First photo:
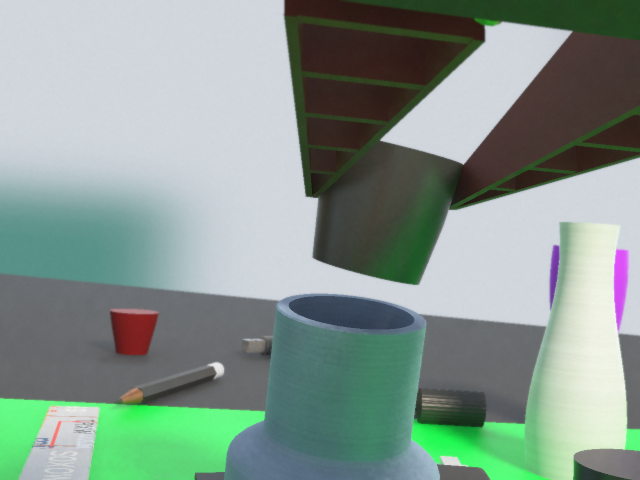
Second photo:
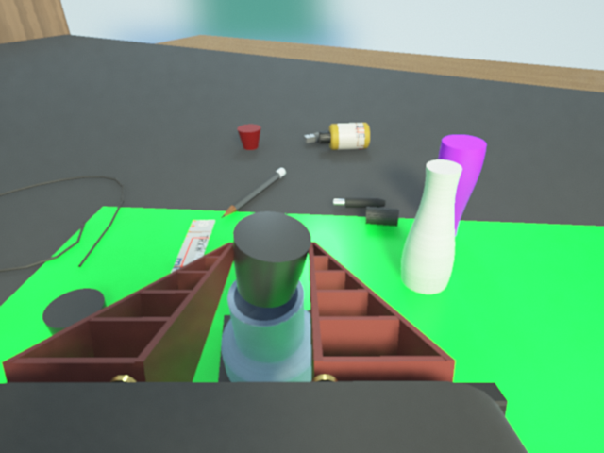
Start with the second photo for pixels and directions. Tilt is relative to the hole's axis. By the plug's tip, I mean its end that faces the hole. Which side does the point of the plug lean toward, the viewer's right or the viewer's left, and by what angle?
The viewer's left, 9°
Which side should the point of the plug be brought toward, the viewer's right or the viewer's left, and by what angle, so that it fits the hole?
The viewer's right, 9°
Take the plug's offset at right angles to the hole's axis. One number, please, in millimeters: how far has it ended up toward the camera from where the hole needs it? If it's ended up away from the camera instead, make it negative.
+4.2 mm
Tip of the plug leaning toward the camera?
Yes
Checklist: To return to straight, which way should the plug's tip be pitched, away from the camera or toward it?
The tip should be pitched 3° away from the camera.
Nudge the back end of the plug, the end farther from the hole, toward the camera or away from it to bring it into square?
Toward the camera
